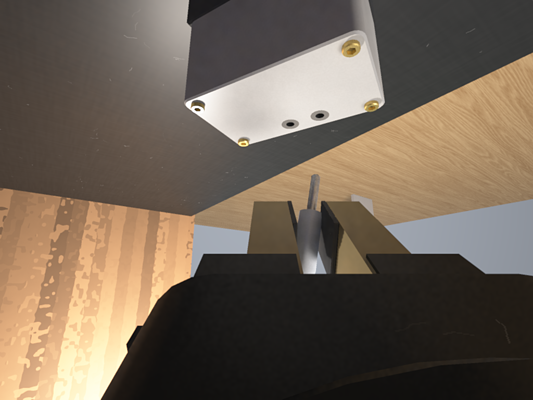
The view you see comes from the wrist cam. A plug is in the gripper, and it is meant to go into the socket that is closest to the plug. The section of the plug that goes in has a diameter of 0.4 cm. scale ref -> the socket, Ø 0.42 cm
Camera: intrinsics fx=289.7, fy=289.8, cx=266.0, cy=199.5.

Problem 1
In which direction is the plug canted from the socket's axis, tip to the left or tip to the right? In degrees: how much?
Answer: 10 degrees right
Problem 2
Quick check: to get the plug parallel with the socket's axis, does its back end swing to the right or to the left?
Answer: right
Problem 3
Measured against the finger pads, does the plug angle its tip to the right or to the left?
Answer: right
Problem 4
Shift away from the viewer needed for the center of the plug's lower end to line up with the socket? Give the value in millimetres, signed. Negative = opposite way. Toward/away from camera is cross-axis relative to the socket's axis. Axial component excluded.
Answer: 0.8
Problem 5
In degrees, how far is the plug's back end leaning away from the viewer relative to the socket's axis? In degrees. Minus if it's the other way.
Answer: -6
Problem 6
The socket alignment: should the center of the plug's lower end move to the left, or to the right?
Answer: right
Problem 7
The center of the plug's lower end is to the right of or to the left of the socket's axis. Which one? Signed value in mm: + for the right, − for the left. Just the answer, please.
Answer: -3.3
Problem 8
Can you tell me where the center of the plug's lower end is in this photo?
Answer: (316, 175)
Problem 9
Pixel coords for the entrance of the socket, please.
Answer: (319, 115)
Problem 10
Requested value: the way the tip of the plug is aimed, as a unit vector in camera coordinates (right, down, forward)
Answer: [0.18, -0.92, 0.35]
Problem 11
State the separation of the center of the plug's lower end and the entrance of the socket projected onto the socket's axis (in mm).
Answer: 30.7
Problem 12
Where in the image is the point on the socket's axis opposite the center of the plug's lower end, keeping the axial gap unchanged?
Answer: (323, 175)
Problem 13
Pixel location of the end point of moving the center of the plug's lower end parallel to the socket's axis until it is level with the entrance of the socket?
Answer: (312, 115)
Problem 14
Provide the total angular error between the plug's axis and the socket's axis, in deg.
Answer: 11
